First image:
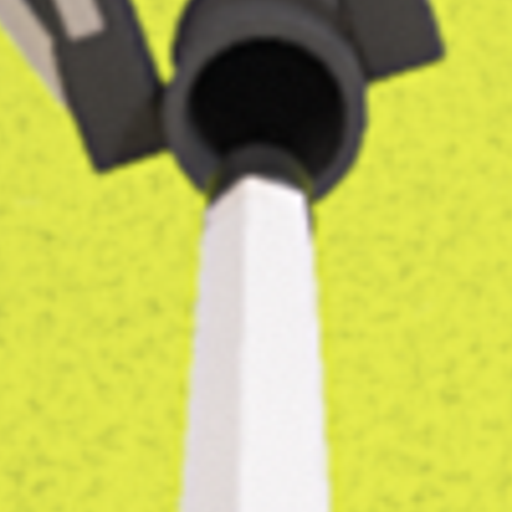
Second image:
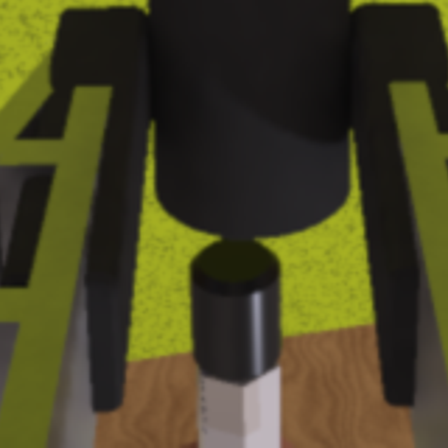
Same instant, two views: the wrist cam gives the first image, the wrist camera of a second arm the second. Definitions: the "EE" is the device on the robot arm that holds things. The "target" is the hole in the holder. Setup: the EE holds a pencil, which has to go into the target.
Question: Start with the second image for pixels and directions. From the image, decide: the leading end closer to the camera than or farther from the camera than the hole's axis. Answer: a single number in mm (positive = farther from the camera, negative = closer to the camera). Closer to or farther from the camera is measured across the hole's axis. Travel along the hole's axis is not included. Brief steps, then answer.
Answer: Leading end at (234, 258), hole at (253, 187)
Gap along the axis ≈ 10.8 mm
Pushed straight in, it lands at (232, 163)
Its miss has a component of 24.9 px farther from the camera
Scale that way ≈ 5.1 px/mm
Offset = 24.9 / 5.1 = 4.9 mm
Answer: 4.9
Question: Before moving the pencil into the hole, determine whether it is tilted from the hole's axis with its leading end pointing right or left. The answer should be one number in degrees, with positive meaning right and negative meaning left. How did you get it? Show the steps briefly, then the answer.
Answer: Leading end at (234, 258)
10 mm back along its center line: (236, 340)
If it were straight, that would be at (236, 344)
The difference has a component of 0.1 px left
At about 9.56 px/mm, that's 0.1 / 9.56 = 0.0 mm
Its back end leans asin(0.0 / 10) = 0° that way
Answer: 0
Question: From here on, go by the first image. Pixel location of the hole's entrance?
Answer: (265, 117)
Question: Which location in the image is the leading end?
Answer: (258, 195)
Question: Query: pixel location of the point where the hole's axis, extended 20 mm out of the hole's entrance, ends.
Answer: (260, 155)
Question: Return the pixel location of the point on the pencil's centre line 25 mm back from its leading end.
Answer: (258, 275)
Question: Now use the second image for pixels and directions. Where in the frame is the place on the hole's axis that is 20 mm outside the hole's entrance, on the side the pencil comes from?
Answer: (256, 367)
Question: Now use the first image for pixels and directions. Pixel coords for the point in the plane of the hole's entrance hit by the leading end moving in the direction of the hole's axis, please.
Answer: (261, 173)
